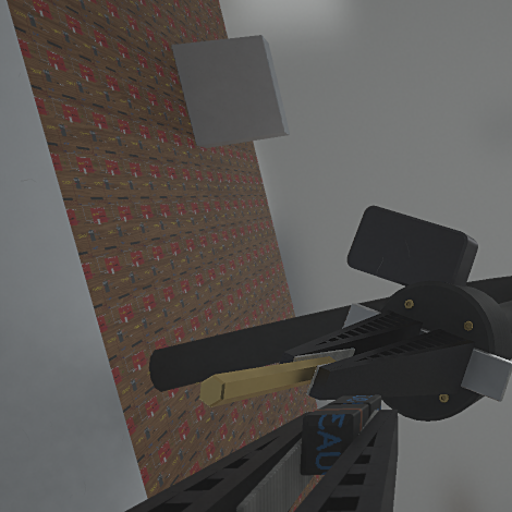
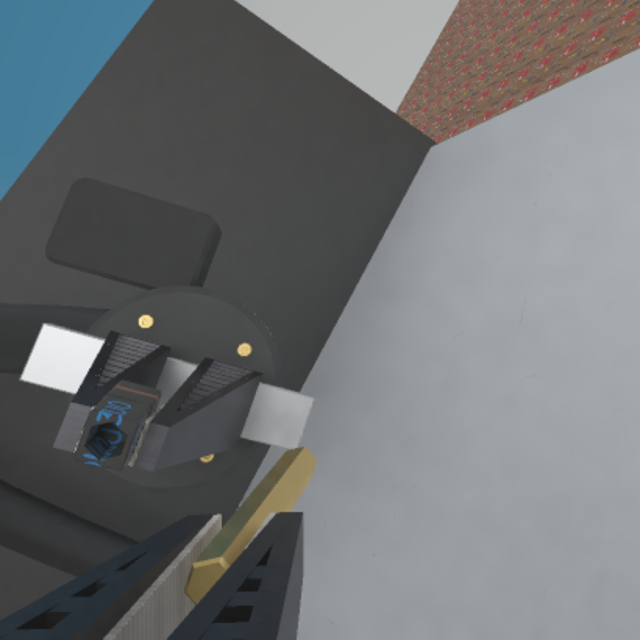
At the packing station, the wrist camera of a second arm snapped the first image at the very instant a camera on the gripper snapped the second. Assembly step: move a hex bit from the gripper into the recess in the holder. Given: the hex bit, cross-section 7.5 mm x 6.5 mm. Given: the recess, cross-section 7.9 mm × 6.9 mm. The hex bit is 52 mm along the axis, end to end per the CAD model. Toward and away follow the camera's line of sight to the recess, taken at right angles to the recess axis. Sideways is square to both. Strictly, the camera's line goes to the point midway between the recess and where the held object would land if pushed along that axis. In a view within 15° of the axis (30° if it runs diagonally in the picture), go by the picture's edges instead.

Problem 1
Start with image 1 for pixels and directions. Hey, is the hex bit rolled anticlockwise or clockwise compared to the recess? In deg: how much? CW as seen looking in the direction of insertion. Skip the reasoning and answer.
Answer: anticlockwise, 1°

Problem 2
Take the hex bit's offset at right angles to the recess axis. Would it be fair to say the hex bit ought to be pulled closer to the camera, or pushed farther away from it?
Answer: pulled

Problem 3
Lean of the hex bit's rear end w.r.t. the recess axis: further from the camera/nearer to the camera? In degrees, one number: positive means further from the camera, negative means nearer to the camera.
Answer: -11
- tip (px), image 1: [210, 391]
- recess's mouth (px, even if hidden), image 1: [360, 419]
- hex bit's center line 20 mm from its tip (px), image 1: [267, 380]
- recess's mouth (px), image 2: [106, 440]
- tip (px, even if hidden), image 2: [299, 463]
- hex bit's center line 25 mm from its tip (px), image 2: [266, 509]
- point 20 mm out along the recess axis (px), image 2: [72, 480]
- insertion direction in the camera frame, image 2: [-0.23, -0.03, 0.97]
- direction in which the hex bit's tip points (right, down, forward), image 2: [-0.03, 0.03, 1.00]
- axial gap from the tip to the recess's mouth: 4.2 mm
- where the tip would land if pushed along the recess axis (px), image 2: [300, 455]
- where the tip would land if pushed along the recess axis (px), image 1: [200, 394]

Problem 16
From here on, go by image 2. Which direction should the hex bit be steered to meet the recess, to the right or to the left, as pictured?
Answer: It should be steered to the left.

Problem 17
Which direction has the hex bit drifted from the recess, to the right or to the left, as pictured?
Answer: It has drifted to the right.
